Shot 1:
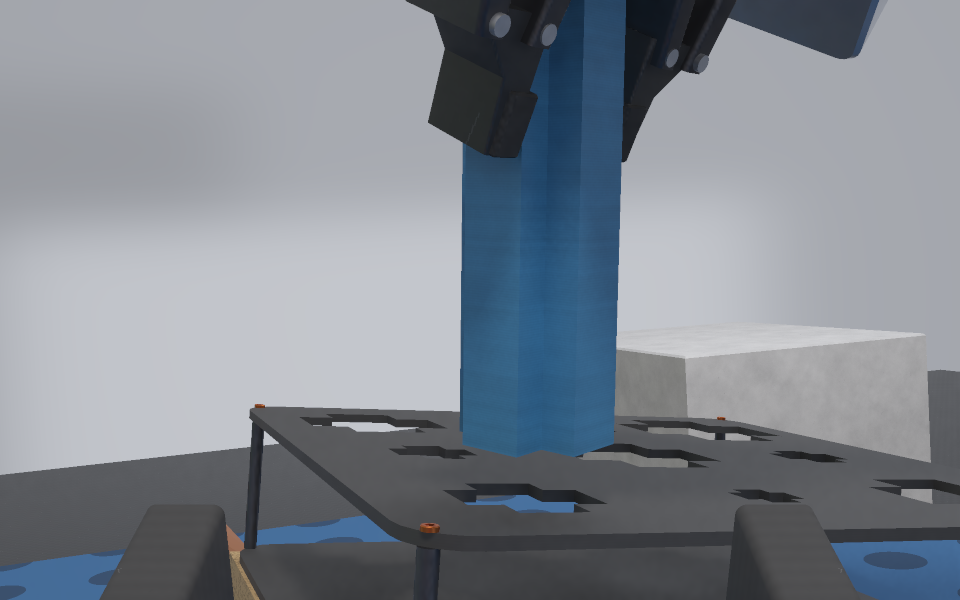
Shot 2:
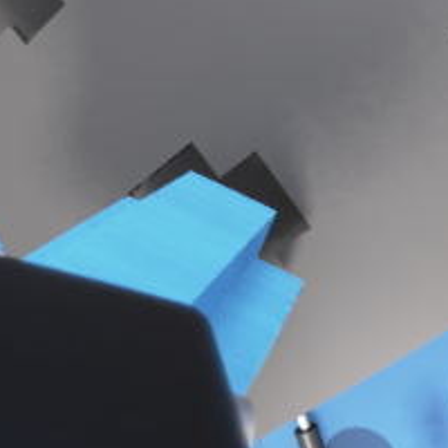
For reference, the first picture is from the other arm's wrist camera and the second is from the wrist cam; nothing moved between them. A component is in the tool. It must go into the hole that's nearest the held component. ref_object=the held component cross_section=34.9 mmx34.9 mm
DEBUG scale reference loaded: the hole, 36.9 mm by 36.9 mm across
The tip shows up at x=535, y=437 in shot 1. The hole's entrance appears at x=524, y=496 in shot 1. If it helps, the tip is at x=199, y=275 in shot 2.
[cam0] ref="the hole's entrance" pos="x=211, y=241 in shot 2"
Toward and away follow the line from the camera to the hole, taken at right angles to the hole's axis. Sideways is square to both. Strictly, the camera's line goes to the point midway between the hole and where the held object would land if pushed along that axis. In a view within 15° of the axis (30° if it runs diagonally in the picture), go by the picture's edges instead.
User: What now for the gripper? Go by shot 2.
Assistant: Tilt the component's back end 6° up in the image and 5° towards the camera, pivoting on its tip. Roll it 29° clockwise, as seen from its back end. Shift the component 4.4 mm up in the image. Then guide it straight in.
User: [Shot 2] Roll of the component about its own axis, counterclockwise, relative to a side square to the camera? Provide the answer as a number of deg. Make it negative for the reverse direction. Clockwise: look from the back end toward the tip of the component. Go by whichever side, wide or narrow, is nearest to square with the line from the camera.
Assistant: 20
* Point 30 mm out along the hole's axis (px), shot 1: x=532, y=376
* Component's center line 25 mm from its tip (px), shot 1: x=537, y=336
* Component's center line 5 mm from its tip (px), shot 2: x=190, y=284
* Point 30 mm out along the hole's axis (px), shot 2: x=155, y=270
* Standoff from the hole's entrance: 15.5 mm
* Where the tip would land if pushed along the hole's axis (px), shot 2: x=223, y=259
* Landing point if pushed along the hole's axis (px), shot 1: x=530, y=500
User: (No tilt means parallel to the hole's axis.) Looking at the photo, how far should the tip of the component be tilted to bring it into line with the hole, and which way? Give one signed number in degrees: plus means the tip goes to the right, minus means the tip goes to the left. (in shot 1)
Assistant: -3°
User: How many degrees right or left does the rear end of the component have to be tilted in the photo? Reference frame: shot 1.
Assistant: 3° right.
